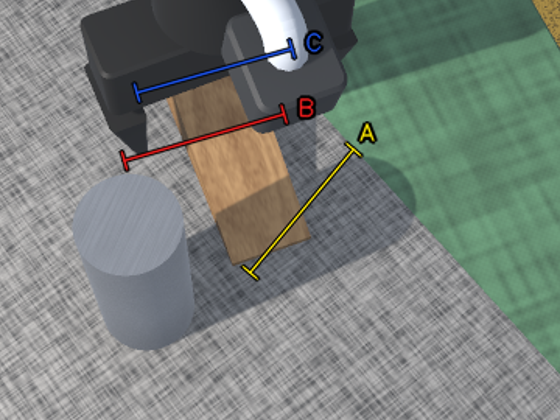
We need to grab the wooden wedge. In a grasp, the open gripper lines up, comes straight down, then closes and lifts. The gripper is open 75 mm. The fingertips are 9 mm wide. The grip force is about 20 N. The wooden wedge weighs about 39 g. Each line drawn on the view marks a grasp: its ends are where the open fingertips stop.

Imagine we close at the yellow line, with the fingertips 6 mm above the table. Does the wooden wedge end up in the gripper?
No.
